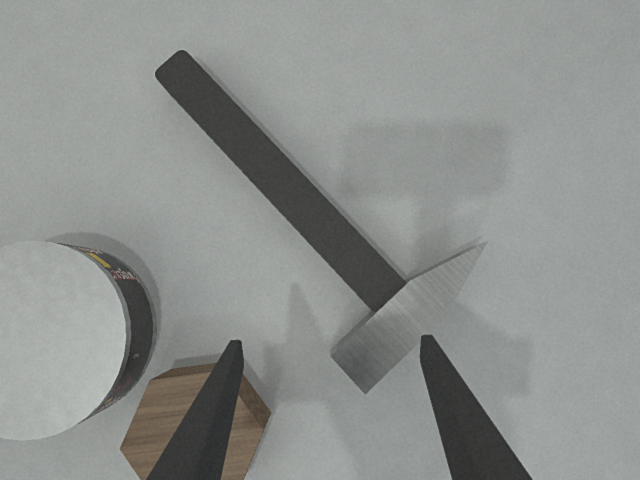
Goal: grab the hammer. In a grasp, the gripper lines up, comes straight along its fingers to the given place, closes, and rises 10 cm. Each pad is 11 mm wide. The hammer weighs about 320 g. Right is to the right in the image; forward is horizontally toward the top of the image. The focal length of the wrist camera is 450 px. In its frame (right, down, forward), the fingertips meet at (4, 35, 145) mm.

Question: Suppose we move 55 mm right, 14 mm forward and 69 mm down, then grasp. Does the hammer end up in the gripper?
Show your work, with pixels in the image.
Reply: Open fingertips: (385, 299) and (506, 296)
Their height above the table: 14 mm
Way in: a finger hits the hammer at (388, 321).
Answer: No
